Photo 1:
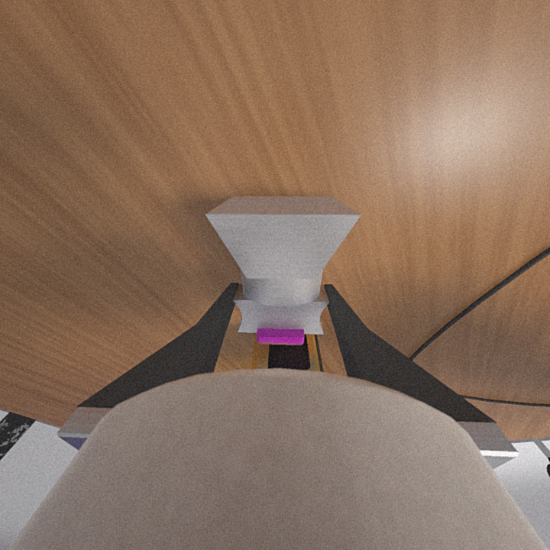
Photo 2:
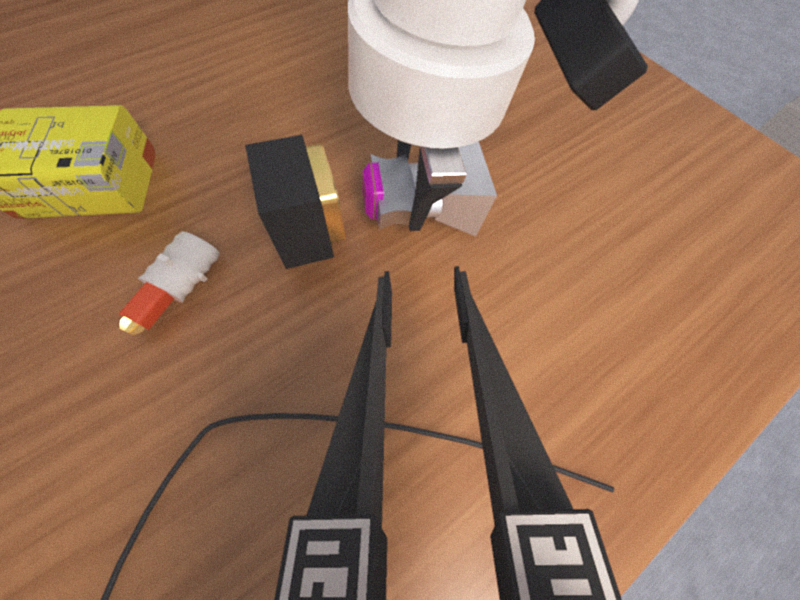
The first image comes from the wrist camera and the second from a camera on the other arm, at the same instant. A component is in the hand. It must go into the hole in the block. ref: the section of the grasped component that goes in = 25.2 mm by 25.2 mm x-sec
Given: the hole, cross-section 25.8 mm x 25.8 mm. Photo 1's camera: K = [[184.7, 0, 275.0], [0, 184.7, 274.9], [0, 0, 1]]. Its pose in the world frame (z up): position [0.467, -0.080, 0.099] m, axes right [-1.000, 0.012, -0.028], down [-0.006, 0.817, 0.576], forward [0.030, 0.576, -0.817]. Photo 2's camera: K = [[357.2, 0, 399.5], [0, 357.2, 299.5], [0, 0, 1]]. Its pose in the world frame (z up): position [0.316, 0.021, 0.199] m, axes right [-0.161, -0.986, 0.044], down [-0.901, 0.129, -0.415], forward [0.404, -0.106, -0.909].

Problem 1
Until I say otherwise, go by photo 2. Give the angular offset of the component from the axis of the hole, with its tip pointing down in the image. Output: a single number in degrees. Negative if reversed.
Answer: -9
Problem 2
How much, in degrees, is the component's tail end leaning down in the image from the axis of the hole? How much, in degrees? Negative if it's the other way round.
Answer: 9
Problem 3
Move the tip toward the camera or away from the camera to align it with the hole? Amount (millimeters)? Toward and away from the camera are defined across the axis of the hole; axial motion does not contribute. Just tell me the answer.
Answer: 3.0 mm toward
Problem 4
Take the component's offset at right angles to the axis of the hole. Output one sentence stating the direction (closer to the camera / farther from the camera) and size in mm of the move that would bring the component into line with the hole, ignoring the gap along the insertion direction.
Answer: Move it 3.0 mm closer to the camera.
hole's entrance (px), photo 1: x=288, y=351
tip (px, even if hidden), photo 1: x=280, y=331
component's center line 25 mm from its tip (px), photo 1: x=280, y=298
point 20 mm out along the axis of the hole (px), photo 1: x=284, y=331
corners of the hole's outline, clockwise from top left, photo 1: x=269, y=335, x=306, y=332, x=311, y=369, x=267, y=372
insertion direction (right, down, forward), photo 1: [0.16, 0.81, 0.57]
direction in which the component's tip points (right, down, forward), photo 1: [0.00, 0.86, 0.51]
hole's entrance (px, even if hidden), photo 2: x=336, y=199
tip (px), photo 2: x=364, y=192
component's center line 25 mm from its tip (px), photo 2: x=404, y=190
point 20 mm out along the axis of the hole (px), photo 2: x=368, y=192
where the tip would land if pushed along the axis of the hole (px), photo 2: x=335, y=198
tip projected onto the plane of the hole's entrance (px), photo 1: x=284, y=348
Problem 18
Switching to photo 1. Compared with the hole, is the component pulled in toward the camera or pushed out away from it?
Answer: Pushed out
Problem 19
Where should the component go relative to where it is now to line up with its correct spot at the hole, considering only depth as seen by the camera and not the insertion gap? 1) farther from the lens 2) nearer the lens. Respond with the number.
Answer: 2
